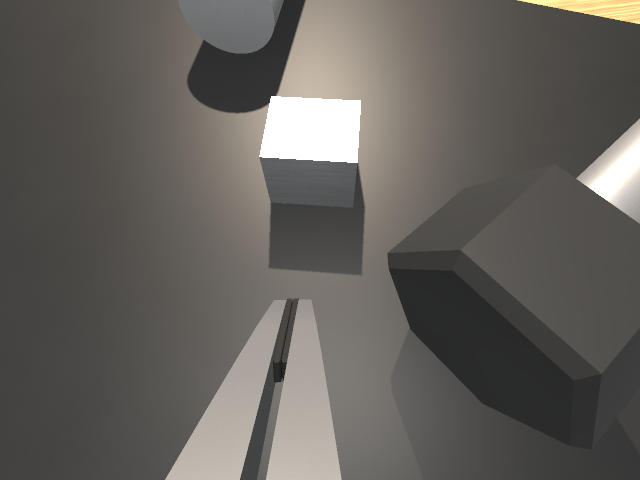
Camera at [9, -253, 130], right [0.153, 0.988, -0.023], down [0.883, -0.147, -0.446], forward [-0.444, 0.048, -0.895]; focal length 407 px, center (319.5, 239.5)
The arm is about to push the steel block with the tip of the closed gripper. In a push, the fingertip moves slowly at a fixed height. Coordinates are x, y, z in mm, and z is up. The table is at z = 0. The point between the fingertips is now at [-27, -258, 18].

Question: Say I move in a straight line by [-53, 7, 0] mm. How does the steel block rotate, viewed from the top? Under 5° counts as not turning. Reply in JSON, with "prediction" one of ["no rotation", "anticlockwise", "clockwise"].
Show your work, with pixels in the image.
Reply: The push goes from [293, 306] to [293, 157].
In the image, it goes mostly up.
The center of mass is at [313, 154]. Projected to the push's height, it's at [313, 146].
The push's line passes left of the center of mass.
Pushing up, left of the center of mass, turns it clockwise.
Answer: {"prediction": "clockwise"}

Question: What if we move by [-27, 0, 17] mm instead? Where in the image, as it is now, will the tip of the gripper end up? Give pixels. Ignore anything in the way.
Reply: [276, 195]
